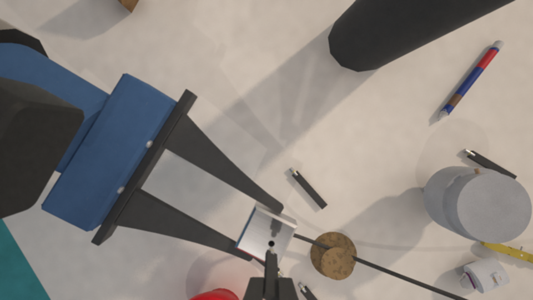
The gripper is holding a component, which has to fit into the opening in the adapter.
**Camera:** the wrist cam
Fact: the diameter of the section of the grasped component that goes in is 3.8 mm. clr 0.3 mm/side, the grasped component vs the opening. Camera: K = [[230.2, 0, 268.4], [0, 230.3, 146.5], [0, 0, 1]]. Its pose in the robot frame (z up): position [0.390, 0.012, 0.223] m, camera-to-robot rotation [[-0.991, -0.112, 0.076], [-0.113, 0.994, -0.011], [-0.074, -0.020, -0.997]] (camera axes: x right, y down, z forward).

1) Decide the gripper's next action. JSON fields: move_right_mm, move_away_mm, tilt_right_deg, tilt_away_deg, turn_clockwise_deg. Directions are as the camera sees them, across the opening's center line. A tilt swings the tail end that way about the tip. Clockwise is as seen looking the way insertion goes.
{"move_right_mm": 0.0, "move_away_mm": 0.0, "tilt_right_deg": 0, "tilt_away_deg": 0, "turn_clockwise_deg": 0}
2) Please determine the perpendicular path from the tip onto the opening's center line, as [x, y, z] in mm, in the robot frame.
[0.0, 0.0, 0.0]
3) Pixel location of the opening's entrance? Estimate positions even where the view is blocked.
x=271, y=243
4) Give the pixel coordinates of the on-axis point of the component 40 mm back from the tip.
x=271, y=287
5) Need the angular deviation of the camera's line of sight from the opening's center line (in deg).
23°
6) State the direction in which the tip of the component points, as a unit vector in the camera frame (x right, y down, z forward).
[0.01, 0.00, 1.00]
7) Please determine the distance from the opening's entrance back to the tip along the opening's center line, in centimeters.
0.93 cm
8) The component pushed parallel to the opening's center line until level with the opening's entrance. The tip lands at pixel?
x=271, y=243
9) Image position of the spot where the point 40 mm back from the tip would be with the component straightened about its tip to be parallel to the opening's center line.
x=271, y=287
